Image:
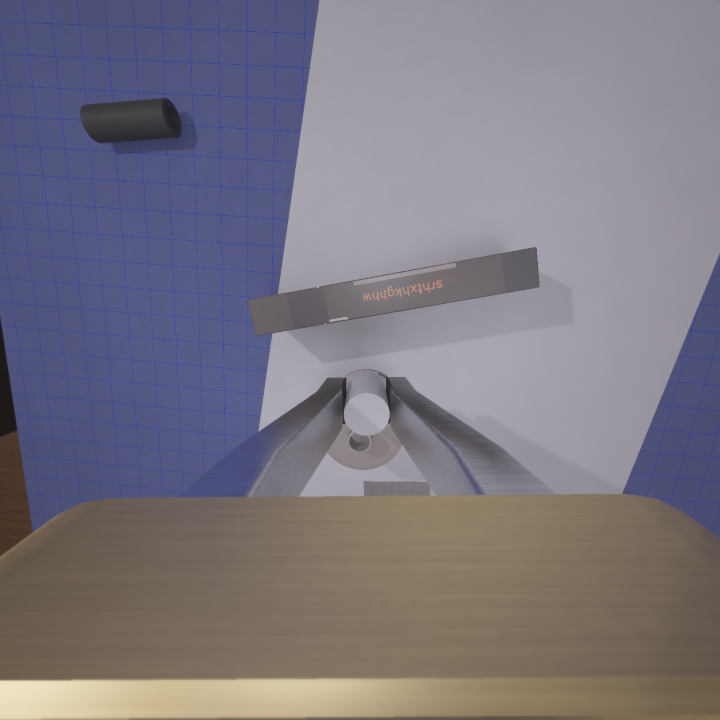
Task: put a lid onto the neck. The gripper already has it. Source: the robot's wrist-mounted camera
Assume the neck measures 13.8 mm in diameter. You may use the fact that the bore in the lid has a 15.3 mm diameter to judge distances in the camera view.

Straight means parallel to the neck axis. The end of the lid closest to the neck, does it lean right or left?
It leans left.
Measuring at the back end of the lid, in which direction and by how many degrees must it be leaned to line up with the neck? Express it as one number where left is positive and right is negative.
+4°
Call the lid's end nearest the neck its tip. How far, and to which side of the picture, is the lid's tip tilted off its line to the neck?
4° to the left
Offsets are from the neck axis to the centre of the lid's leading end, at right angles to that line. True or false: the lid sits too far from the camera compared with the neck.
False
